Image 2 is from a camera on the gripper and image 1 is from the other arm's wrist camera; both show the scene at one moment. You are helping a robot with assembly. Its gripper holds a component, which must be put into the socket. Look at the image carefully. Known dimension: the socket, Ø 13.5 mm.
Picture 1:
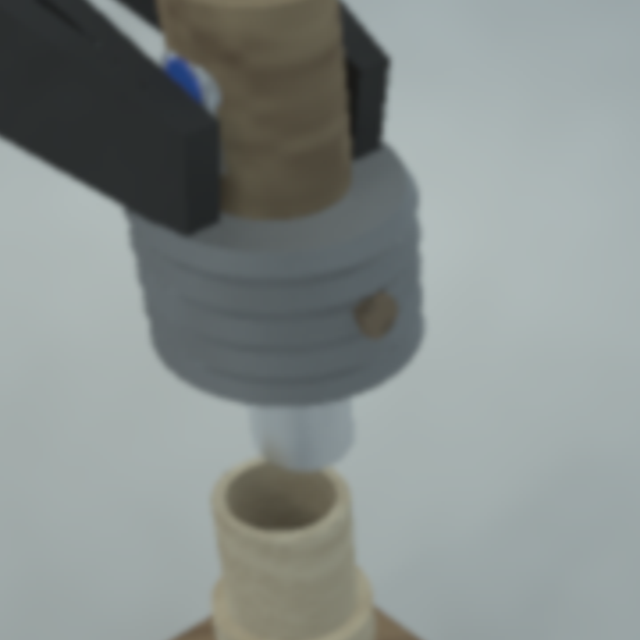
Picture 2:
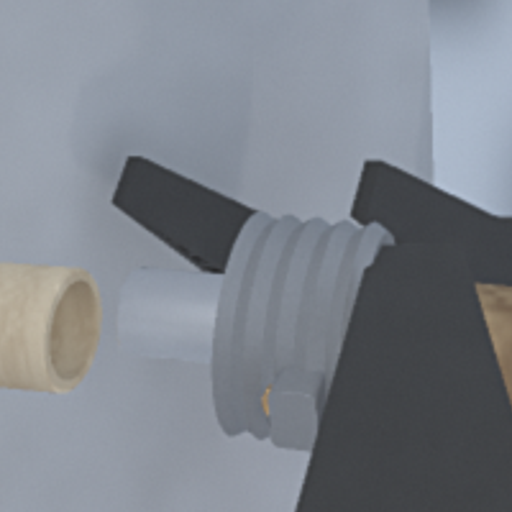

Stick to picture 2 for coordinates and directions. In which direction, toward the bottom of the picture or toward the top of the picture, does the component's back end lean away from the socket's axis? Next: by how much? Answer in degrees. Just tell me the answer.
down, 1 deg
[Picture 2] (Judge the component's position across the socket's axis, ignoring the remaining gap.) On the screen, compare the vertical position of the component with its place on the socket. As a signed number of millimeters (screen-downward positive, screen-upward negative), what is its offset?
-3.4 mm
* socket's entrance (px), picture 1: (281, 495)
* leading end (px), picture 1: (304, 440)
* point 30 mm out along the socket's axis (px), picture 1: (256, 280)
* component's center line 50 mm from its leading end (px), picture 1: (250, 17)
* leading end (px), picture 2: (133, 309)
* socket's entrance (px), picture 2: (74, 330)
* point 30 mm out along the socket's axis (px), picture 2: (286, 347)
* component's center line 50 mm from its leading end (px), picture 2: (498, 348)
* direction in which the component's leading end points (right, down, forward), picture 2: [-0.99, -0.08, 0.14]
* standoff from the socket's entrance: 8.1 mm
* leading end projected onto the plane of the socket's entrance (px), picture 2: (77, 305)
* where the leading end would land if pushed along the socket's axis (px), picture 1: (309, 492)
